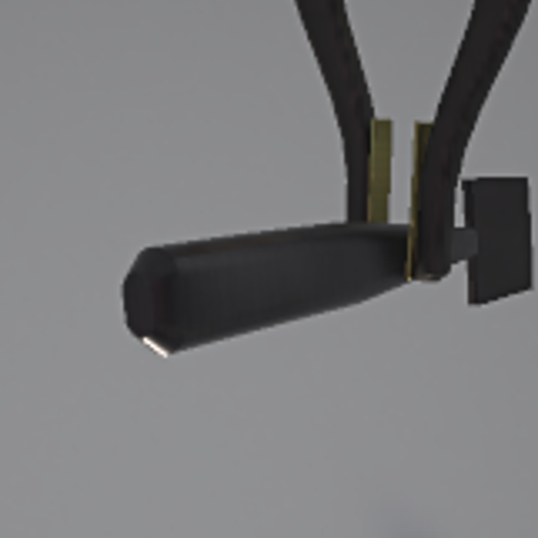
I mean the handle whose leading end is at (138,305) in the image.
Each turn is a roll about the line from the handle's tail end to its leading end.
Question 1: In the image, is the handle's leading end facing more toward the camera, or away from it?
toward
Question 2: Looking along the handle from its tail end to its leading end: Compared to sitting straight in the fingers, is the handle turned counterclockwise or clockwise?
clockwise
